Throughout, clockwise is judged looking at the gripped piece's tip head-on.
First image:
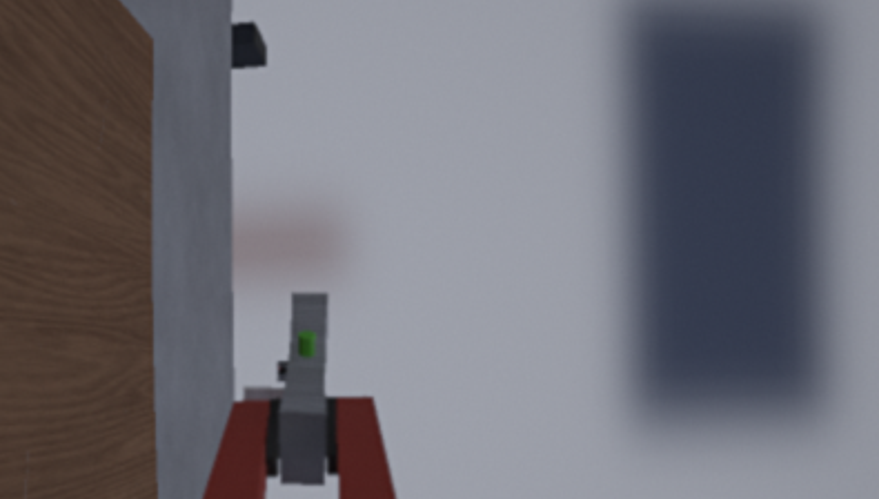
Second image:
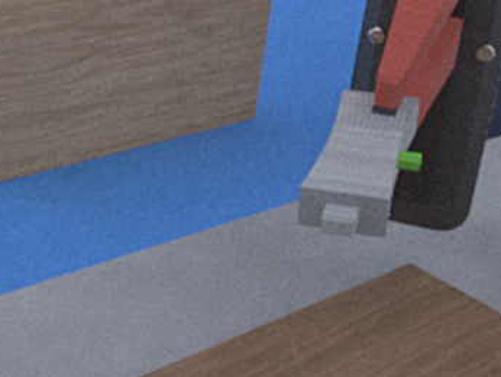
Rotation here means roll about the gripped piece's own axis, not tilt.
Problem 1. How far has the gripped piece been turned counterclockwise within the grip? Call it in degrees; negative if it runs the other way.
4
